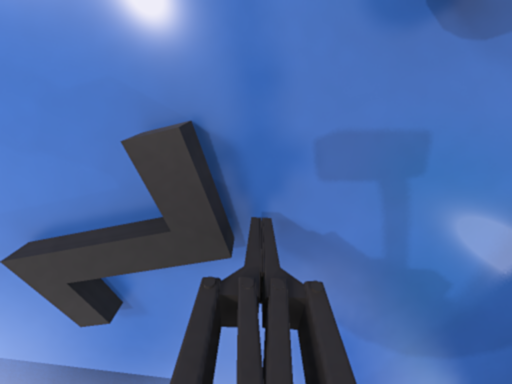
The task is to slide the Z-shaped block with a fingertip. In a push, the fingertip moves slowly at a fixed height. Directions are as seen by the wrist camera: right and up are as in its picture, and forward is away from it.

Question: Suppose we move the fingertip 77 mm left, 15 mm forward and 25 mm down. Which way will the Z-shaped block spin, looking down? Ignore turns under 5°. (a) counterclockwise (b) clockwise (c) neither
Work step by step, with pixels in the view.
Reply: The push goes from (260, 232) to (152, 263).
In the view, it goes mostly left.
The center of mass is at (122, 249). Projected to the push's height, it's at (118, 253).
The push's line passes below the center of mass.
Pushing left, below the center of mass, turns it clockwise.
Answer: b
